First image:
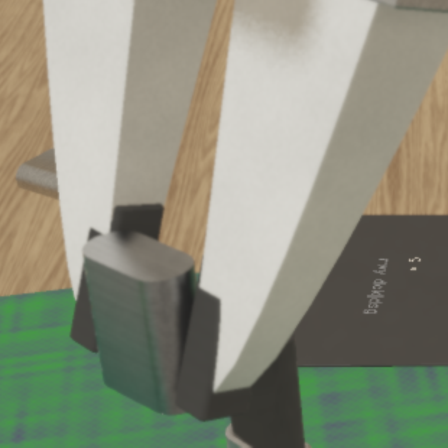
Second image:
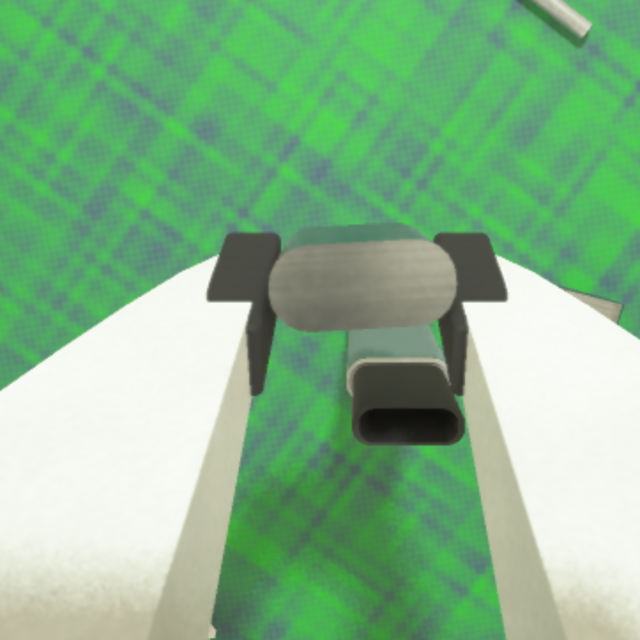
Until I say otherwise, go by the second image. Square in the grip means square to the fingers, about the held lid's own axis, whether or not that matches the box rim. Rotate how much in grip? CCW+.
-3°
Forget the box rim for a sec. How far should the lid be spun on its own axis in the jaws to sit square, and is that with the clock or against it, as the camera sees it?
3 degrees with the clock
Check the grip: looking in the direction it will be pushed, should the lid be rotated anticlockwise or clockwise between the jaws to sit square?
It should be rotated clockwise between the jaws.
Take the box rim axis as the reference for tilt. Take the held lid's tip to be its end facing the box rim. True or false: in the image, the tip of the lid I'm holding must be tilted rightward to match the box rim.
True
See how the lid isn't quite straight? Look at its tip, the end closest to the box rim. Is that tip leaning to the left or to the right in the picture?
Left
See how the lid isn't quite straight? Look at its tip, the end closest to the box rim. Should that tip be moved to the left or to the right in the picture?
Right
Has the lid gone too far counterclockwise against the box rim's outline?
Yes
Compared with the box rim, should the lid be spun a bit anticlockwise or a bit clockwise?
clockwise
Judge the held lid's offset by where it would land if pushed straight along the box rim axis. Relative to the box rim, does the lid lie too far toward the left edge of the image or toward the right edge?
It lies too far toward the left edge.
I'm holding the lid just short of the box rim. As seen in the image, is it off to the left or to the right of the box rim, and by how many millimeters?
To the left, 8.0 mm
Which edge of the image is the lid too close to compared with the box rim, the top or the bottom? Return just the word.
top
